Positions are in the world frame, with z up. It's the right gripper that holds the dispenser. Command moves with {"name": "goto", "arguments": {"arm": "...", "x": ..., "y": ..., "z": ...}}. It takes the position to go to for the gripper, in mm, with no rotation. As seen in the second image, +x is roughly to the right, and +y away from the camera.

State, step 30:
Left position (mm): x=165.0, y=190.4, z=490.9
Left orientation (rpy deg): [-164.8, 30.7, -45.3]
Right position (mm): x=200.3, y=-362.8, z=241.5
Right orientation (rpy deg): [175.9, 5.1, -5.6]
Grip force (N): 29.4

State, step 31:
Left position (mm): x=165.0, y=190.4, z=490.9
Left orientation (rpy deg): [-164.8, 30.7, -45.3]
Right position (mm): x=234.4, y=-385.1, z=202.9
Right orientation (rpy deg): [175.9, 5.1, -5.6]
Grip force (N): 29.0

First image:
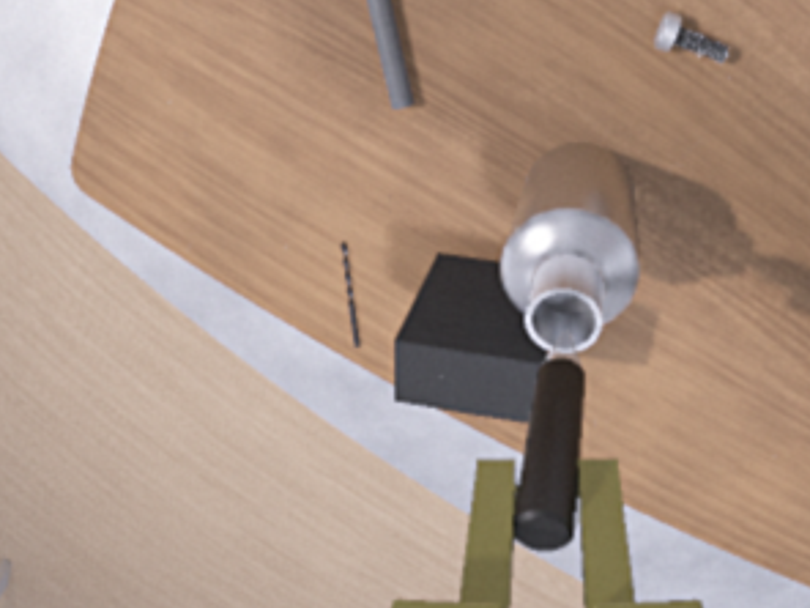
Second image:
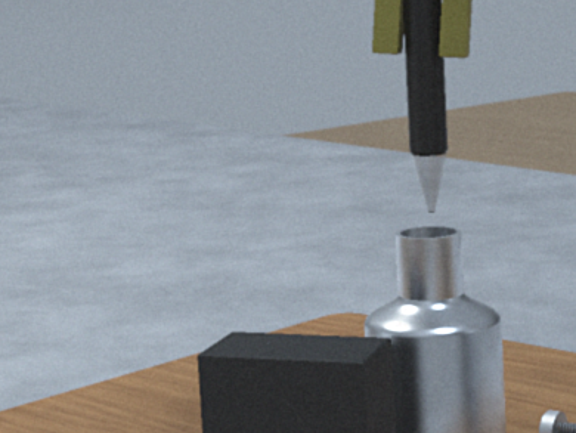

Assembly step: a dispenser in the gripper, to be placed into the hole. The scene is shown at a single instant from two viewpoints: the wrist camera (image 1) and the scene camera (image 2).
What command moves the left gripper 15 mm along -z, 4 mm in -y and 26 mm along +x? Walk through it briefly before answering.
Now at x=165.0, y=190.4, z=490.9
Move by x=26.0, y=-4.0, z=-15.0
x: 165.0 + 26.0 = 191.0
y: 190.4 - 4.0 = 186.4
z: 490.9 - 15.0 = 475.9
Answer: {"name": "goto", "arguments": {"arm": "left", "x": 191.0, "y": 186.4, "z": 475.9}}
